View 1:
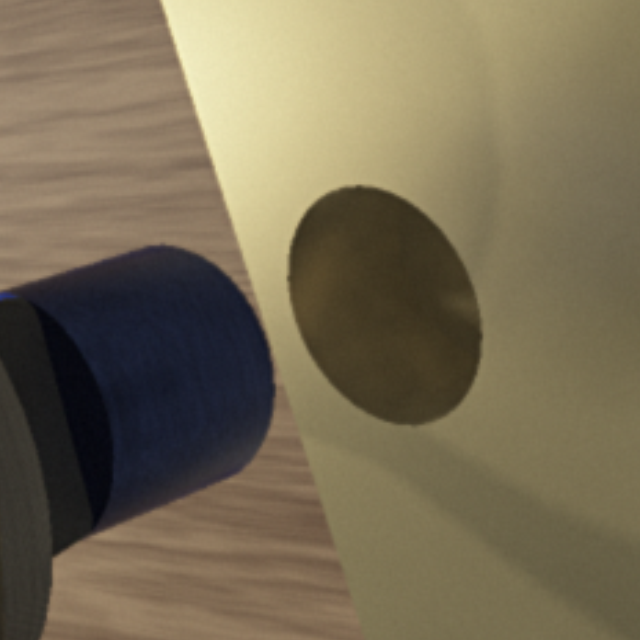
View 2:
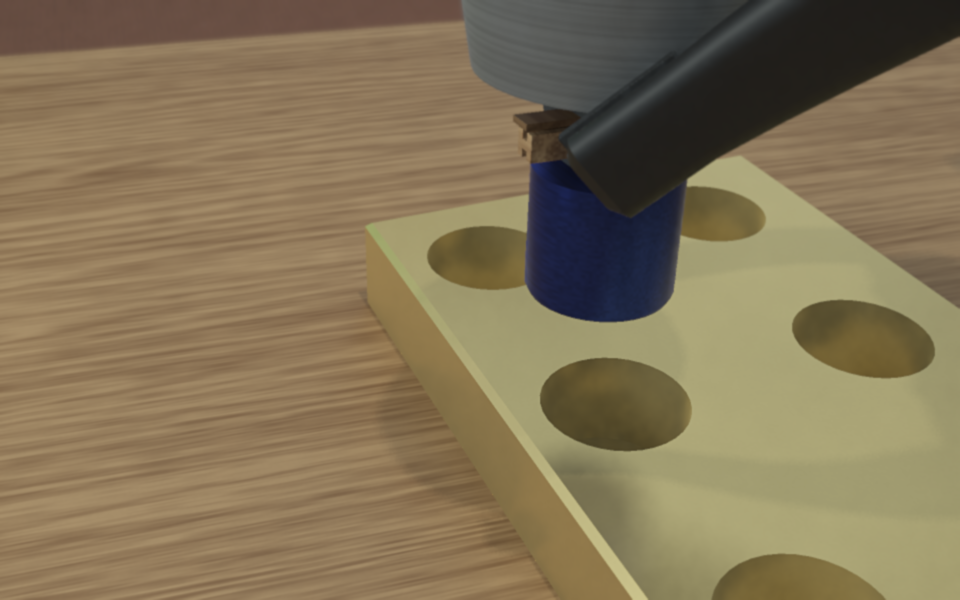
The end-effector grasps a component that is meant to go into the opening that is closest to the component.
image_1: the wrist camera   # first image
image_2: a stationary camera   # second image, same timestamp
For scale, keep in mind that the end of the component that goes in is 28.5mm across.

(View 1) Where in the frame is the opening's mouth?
(380, 306)
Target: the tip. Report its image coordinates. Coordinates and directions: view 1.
(190, 361)
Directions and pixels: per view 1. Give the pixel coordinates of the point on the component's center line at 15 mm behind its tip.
(94, 395)
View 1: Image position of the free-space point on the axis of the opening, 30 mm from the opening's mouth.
(208, 386)
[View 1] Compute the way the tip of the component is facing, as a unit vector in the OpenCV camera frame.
[0.74, -0.23, 0.63]
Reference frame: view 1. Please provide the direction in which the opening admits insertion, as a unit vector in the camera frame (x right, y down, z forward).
[0.74, -0.29, 0.61]
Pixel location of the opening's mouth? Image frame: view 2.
(615, 401)
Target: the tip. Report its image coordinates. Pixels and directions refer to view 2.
(598, 287)
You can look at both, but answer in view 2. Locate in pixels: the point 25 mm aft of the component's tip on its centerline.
(609, 165)
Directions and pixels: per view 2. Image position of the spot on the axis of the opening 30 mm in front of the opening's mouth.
(629, 276)
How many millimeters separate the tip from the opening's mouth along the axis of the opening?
27.2 mm
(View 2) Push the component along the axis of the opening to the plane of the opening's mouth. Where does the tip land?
(587, 400)
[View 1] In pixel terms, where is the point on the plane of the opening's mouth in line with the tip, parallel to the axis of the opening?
(345, 291)
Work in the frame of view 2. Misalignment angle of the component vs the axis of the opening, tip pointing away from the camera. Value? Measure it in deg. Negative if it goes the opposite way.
-4
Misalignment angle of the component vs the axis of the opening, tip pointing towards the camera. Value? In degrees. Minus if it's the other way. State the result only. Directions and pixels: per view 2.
4
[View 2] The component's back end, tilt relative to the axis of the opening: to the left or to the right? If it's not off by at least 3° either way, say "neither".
neither
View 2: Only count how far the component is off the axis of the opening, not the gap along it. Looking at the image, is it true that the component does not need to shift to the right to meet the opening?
No
